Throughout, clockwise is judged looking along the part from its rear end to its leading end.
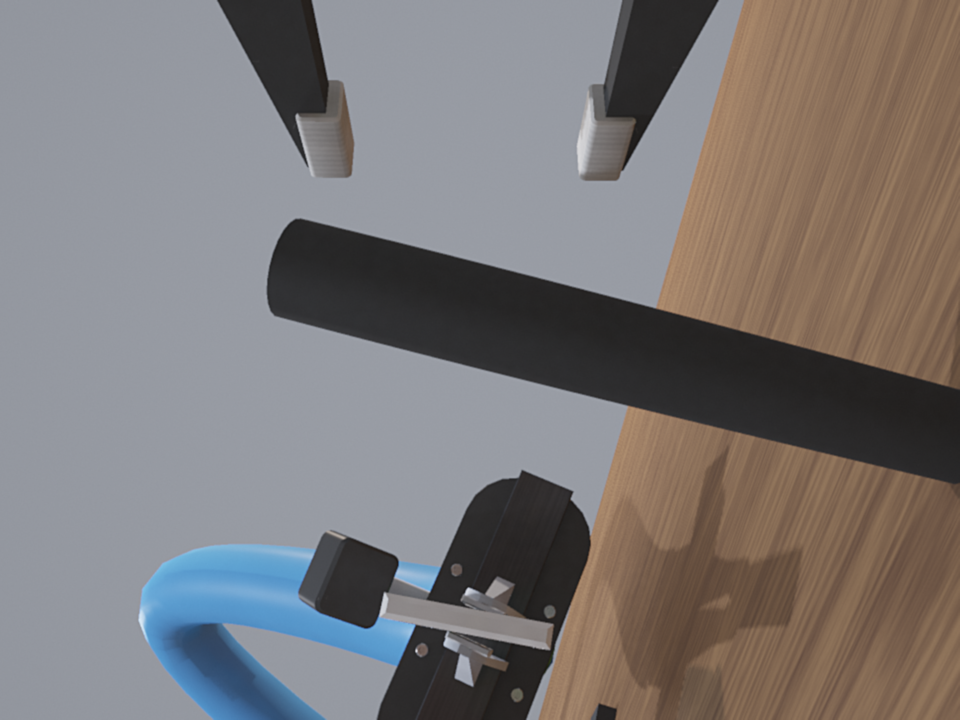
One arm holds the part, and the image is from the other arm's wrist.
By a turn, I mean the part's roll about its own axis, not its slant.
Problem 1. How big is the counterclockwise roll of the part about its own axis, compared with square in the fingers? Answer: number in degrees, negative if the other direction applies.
-13
